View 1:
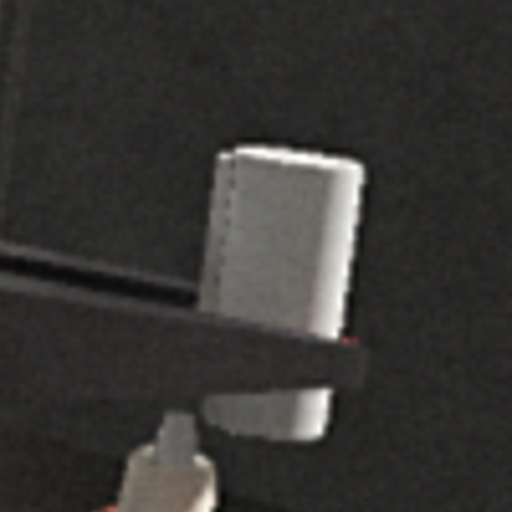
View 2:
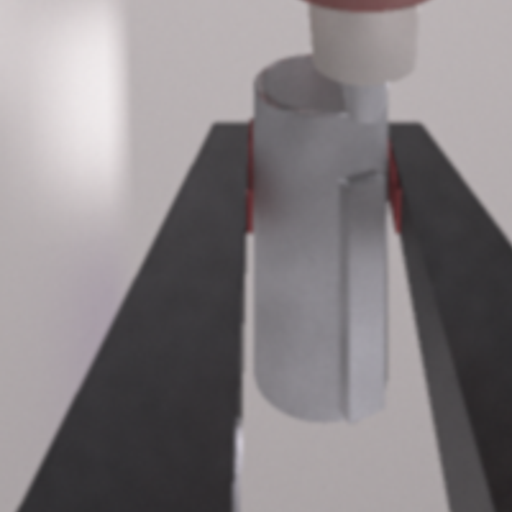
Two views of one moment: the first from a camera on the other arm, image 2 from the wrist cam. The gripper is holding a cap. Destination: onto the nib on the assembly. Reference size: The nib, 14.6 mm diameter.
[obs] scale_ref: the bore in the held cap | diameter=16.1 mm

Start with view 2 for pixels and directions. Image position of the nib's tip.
[365, 114]
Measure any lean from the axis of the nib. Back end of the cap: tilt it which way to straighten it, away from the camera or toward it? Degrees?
Away from the camera, 2°
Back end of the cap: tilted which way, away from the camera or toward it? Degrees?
Toward the camera, 2°
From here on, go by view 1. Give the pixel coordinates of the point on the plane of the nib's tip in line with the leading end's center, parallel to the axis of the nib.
[259, 432]
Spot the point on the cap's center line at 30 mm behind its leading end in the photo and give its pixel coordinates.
[290, 224]
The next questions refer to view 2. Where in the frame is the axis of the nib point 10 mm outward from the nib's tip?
[367, 191]
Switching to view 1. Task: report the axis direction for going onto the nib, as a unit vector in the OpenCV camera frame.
[-0.13, 0.98, 0.16]
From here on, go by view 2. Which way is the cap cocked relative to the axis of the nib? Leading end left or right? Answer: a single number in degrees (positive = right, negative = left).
1
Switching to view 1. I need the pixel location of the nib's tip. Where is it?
[181, 415]
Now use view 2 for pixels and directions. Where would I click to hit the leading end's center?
[320, 82]
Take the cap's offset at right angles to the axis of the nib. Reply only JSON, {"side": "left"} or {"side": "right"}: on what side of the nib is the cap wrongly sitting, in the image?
{"side": "left"}
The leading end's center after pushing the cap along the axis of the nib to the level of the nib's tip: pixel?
[320, 72]
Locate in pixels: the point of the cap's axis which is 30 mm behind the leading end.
[320, 299]
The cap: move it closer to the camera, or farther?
Closer
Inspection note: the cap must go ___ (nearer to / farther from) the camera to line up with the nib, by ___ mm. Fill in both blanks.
Nearer to, 10.8 mm
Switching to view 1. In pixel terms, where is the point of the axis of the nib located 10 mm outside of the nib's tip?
[192, 350]
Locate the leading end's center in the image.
[261, 423]
